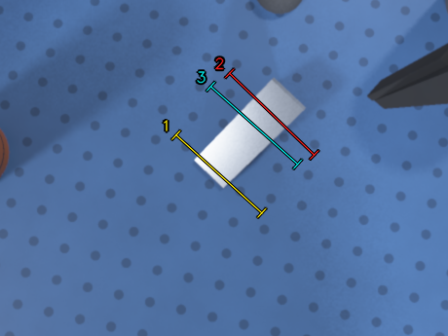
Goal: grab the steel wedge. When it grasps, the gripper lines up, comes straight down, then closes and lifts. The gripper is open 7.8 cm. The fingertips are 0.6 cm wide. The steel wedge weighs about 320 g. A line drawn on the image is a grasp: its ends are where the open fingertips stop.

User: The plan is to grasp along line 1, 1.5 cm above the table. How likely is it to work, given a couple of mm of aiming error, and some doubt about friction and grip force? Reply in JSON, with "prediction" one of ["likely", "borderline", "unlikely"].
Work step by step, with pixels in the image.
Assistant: Open fingertips: (176, 135) and (261, 212)
Way in: clear.
Between the pads: nothing. They close 0.9 cm short of it.
Answer: {"prediction": "unlikely"}
